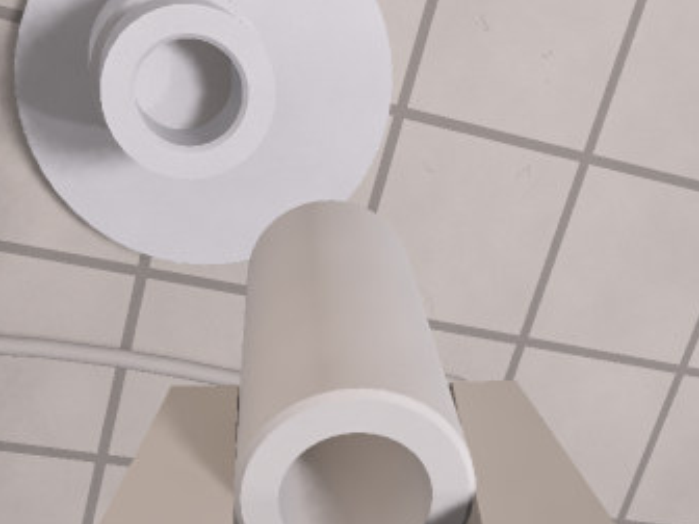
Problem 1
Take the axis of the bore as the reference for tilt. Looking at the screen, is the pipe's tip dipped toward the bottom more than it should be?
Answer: No
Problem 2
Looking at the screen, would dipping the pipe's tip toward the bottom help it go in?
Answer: Yes
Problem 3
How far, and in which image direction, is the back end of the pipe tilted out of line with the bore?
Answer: 9.6° to the left
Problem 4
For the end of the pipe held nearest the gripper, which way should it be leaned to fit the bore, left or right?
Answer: right
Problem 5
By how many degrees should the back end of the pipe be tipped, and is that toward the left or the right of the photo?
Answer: 9.6°, toward the right.
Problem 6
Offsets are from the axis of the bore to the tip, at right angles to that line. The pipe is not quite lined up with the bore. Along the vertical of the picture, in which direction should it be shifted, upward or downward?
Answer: Upward
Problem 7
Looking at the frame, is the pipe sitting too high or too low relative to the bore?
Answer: Too low
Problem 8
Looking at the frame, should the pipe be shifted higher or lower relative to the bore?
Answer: Higher
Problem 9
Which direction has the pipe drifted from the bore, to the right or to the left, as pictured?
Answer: It has drifted to the right.
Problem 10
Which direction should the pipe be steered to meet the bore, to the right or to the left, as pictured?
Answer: It should be steered to the left.
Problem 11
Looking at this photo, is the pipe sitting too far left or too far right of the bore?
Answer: It's sitting too far right.
